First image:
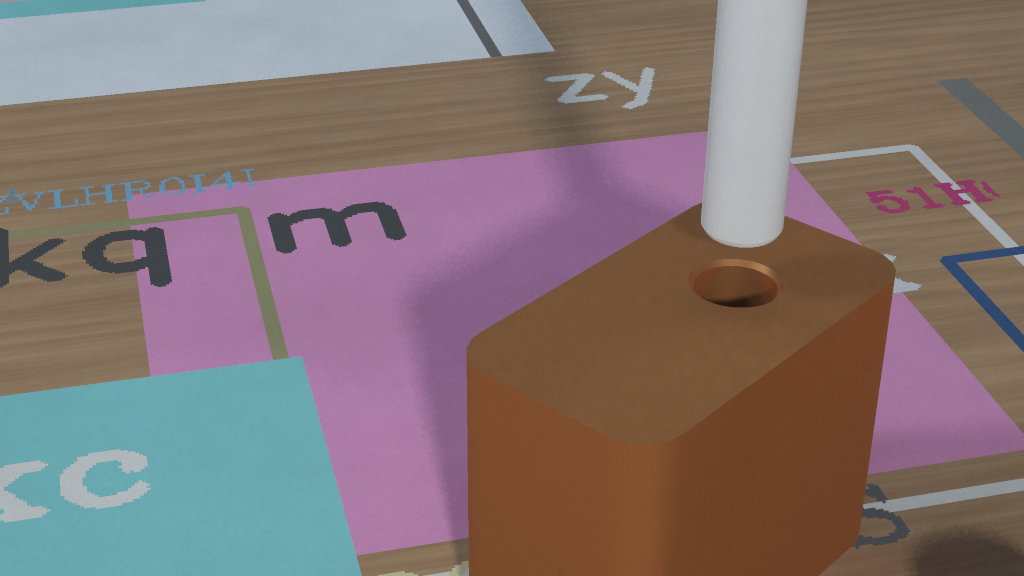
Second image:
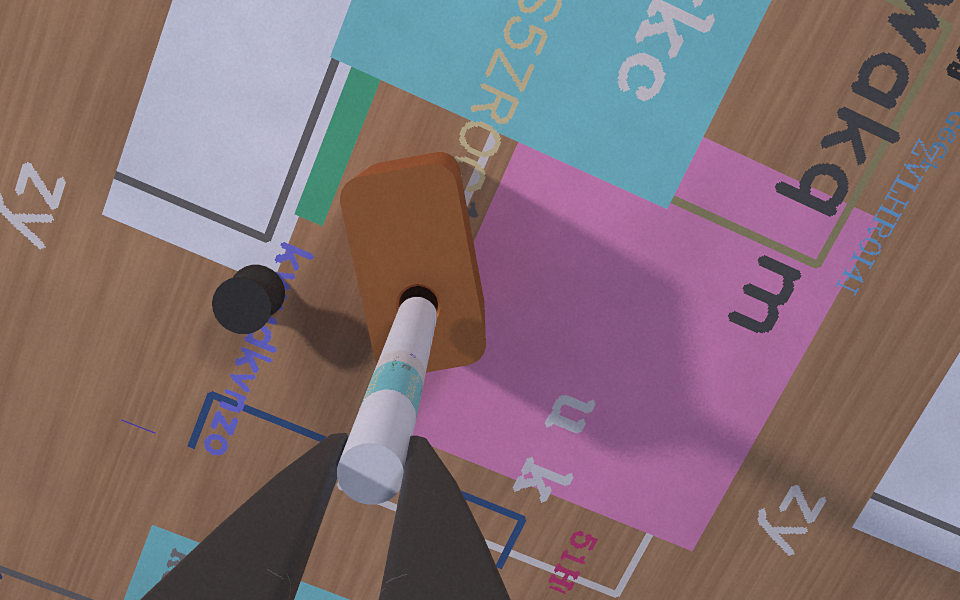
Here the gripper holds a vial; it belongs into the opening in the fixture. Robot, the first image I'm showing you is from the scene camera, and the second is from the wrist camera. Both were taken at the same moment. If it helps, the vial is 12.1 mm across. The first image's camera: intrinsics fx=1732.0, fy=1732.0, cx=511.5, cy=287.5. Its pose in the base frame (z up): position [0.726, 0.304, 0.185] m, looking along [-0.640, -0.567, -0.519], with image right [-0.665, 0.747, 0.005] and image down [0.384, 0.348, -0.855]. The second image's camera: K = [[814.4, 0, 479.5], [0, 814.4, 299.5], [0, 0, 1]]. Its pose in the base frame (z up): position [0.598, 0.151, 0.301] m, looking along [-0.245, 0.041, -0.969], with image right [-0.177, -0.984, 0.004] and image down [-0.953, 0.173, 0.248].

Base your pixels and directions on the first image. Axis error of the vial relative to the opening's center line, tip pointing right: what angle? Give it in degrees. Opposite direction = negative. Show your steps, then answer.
Tip at [741, 229]
30 mm back along its center line: [758, 41]
If it were straight, that would be at [757, 40]
The difference has a component of 1.6 px right
At about 7.26 px/mm, that's 1.6 / 7.26 = 0.2 mm
Its back end leans asin(0.2 / 30) = 0° that way
Answer: 0
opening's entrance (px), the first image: [735, 282]
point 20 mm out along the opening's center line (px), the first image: [745, 164]
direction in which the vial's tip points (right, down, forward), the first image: [-0.01, 0.85, 0.52]
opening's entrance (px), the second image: [418, 305]
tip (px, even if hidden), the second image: [417, 315]
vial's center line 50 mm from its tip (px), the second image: [401, 369]
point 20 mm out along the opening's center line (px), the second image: [413, 323]
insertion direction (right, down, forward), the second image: [0.00, -0.25, 0.97]
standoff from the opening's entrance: 8.9 mm
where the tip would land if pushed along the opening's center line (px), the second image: [419, 307]
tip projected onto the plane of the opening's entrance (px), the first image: [737, 280]
